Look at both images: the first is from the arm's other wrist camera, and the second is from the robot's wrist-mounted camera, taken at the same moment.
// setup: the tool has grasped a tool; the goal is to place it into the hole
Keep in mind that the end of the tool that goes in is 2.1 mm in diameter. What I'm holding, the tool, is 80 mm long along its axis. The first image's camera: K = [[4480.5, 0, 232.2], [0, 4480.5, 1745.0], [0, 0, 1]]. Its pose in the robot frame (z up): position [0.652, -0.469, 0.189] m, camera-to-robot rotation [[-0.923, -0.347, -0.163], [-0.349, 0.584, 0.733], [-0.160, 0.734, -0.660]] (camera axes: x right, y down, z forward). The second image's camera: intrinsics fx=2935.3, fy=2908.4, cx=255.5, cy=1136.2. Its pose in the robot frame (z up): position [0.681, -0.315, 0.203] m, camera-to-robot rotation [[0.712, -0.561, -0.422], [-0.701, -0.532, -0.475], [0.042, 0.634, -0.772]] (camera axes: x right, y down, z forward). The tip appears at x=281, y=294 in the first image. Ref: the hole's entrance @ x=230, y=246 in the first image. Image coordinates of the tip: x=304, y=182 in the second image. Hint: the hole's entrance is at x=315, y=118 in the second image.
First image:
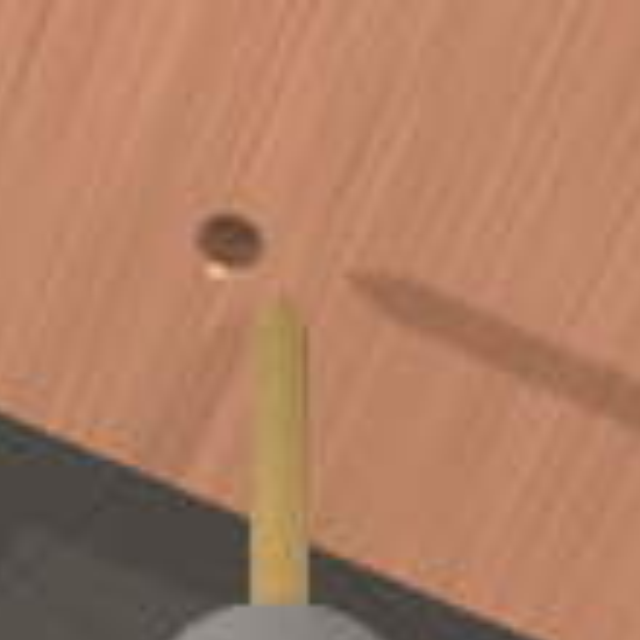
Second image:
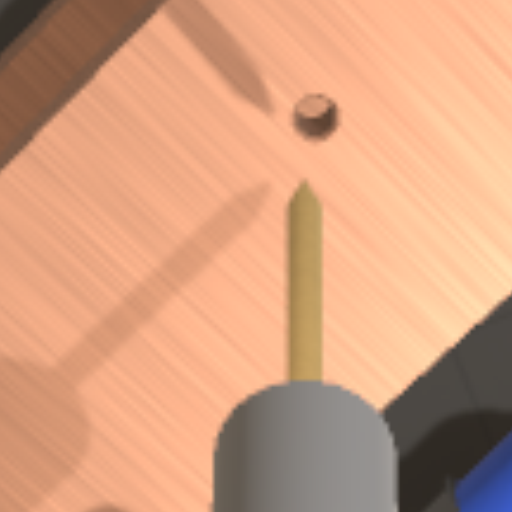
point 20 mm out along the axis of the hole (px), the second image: x=335, y=246
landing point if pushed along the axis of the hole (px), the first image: x=295, y=245
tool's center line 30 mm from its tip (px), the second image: x=304, y=463
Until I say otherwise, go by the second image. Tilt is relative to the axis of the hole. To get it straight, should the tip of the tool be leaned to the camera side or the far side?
Lean it 7° to the far side.
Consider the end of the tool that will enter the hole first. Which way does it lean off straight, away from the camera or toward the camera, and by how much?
Toward the camera, 7°
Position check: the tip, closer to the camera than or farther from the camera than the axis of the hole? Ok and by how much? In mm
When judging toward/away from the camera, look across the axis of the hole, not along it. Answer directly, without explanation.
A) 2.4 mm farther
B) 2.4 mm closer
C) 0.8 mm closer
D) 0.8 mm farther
A
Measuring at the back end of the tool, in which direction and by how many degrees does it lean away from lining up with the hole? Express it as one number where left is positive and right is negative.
+4°
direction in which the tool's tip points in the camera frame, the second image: [0.01, -0.74, 0.68]
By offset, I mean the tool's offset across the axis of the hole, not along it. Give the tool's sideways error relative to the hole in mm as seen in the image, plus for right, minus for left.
-1.3 mm
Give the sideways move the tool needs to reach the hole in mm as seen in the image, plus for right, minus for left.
+1.3 mm
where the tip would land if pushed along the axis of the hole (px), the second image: x=301, y=159
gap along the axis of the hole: 3.8 mm
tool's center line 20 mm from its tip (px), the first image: x=279, y=572
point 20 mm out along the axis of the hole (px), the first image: x=145, y=517
